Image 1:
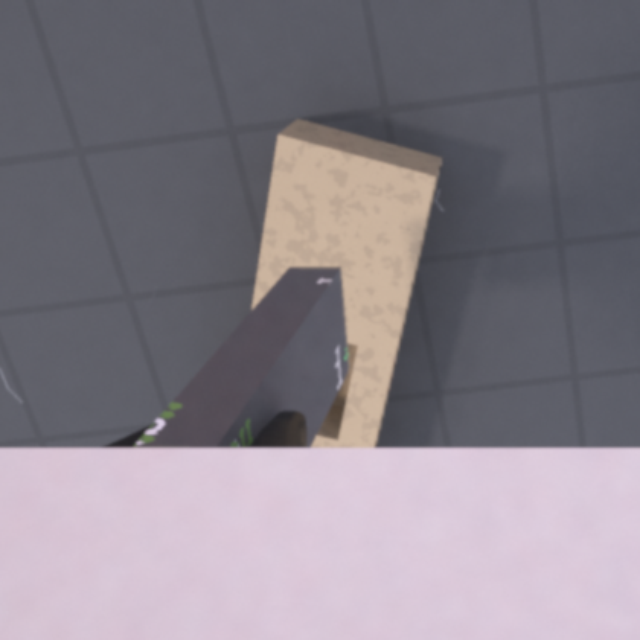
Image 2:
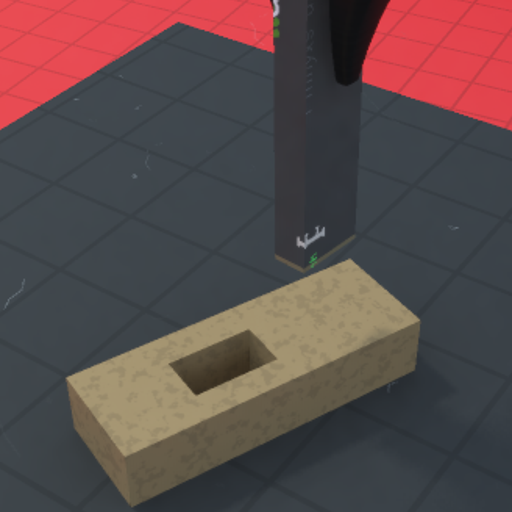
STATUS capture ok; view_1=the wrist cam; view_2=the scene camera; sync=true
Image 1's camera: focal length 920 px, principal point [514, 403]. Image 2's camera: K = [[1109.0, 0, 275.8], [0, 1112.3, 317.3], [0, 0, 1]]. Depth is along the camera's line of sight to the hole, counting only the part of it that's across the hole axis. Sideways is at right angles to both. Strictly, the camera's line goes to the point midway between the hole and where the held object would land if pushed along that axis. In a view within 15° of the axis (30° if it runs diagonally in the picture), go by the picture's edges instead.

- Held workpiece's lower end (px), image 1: [320, 318]
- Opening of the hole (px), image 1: [317, 386]
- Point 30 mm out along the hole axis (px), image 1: [287, 453]
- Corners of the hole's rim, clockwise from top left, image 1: [294, 330], [357, 345], [338, 440], [278, 426]
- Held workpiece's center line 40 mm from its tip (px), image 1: [260, 411]
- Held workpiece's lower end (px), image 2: [315, 248]
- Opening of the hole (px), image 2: [223, 361]
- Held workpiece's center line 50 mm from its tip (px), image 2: [319, 63]
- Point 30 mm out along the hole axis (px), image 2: [219, 268]
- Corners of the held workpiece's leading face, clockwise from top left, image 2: [275, 259], [326, 225], [354, 238], [303, 273]
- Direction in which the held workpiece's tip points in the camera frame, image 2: [0.01, 0.78, 0.63]
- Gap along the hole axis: 25.2 mm
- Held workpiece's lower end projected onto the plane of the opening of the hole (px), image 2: [313, 324]
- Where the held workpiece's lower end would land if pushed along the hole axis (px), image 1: [343, 274]

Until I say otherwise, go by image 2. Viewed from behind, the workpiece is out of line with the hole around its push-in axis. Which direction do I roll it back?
Clockwise

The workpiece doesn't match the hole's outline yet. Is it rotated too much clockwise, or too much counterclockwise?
It's rotated too much counterclockwise.

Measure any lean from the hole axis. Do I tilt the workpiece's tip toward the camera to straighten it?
No.

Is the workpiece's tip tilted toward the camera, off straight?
Yes.

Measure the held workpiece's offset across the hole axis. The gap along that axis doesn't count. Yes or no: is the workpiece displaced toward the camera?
No

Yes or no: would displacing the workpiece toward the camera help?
Yes

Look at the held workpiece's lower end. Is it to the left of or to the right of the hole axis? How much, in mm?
Right, 23.4 mm

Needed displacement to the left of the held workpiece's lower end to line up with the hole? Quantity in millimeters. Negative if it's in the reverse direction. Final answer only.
23.4
